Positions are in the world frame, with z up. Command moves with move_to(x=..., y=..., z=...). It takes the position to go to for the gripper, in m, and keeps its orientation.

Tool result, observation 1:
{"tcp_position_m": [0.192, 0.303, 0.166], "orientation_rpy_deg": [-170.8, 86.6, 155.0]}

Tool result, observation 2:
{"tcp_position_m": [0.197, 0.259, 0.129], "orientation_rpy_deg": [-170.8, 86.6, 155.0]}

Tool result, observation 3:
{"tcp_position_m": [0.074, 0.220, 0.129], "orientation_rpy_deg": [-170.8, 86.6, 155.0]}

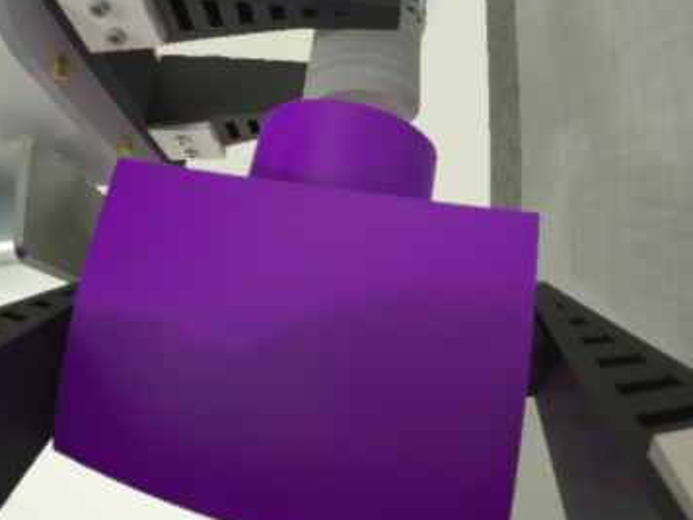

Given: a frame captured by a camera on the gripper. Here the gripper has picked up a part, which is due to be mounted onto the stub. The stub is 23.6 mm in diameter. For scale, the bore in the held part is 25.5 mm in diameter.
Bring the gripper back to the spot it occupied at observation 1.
move_to(x=0.192, y=0.303, z=0.166)
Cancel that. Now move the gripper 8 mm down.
move_to(x=0.074, y=0.220, z=0.121)
